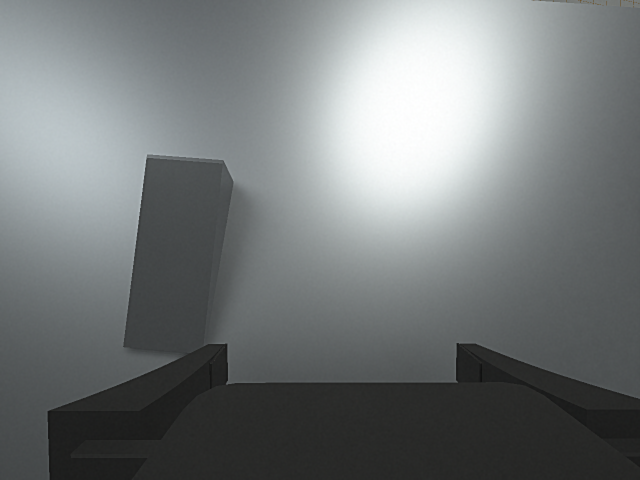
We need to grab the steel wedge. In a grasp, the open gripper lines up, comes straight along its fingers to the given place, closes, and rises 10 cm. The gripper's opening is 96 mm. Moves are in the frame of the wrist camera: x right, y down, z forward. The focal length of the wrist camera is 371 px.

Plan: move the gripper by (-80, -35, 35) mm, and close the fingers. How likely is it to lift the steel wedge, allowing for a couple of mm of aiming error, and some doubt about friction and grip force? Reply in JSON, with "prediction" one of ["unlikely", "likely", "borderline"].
{"prediction": "borderline"}

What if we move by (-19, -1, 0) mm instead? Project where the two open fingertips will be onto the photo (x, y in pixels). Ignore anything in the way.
(183, 360) and (411, 359)

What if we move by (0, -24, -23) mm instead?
(211, 316) and (479, 315)
